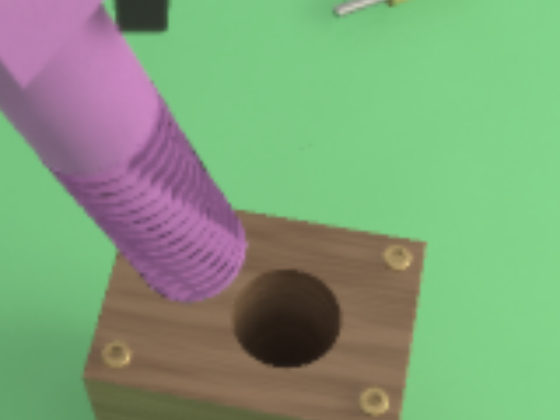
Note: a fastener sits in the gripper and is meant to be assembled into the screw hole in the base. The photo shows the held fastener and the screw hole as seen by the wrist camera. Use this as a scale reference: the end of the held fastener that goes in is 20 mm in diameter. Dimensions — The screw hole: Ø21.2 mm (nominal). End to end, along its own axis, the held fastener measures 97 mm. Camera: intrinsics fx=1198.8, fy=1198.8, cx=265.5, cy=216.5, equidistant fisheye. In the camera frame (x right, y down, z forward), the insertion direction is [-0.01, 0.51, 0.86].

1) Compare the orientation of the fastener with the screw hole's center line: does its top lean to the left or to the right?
left
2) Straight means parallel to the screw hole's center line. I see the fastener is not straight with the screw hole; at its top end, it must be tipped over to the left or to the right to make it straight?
It must be tipped to the right.
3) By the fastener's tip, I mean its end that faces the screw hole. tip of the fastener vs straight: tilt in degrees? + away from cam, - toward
+3°
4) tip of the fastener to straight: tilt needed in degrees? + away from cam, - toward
-3°
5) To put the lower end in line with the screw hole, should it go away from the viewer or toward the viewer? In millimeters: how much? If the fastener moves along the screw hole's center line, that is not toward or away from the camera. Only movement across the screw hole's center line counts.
toward, 2.0 mm
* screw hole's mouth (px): (286, 317)
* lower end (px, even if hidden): (194, 253)
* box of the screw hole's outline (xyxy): [231, 269, 341, 368]
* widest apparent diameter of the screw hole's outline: 110 px
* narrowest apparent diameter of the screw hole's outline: 98 px
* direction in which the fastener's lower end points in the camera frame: [0.26, 0.44, 0.86]
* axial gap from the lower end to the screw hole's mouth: 22.8 mm
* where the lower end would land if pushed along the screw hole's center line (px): (199, 309)
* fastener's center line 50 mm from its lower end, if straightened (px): (179, 82)
